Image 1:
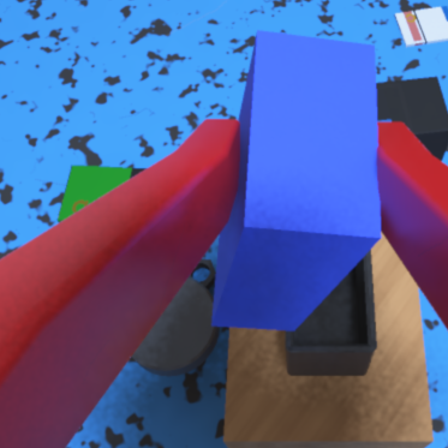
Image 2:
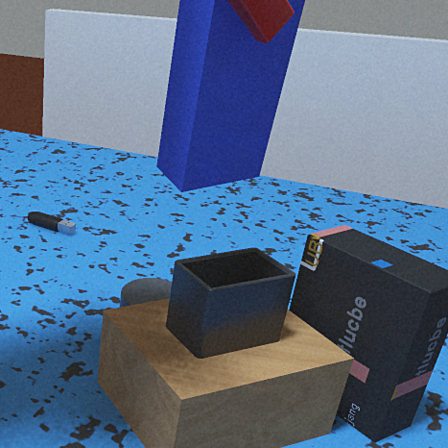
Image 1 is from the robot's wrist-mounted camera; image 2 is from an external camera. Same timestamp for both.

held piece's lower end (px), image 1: (257, 259)
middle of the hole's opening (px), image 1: (329, 283)
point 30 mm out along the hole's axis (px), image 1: (333, 249)
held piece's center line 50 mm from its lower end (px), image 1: (285, 194)
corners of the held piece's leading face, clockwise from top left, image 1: (222, 193), (297, 200), (294, 331), (211, 326)
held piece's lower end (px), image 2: (207, 171)
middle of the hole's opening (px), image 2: (234, 267)
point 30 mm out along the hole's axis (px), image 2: (246, 203)
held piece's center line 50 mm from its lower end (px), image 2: (229, 58)
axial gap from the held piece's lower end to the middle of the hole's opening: 37.1 mm
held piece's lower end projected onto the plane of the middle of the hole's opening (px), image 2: (195, 248)
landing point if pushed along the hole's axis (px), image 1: (262, 301)
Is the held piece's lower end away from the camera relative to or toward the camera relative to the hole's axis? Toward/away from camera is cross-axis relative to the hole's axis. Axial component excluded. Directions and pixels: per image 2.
away
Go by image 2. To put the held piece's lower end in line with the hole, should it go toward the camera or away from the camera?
toward
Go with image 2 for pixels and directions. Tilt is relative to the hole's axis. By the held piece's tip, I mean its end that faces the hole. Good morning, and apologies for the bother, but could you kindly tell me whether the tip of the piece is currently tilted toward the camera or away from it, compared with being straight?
Away
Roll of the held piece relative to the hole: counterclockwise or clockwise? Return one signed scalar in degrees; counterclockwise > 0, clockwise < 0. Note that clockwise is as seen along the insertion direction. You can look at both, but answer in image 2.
-1
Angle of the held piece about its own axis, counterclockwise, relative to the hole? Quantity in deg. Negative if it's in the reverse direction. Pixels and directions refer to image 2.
-1
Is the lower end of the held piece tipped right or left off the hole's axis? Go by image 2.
left
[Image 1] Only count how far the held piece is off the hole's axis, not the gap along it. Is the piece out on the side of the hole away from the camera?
No
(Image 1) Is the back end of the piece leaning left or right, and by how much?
Right, 10°
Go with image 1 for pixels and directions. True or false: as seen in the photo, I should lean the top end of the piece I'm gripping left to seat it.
True
